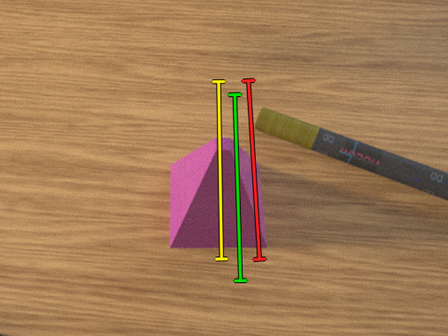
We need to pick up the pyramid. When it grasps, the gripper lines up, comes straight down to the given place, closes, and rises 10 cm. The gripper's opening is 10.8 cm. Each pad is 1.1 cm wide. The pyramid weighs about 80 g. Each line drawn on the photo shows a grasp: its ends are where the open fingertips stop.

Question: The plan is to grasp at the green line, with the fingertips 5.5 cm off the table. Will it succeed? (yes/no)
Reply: yes
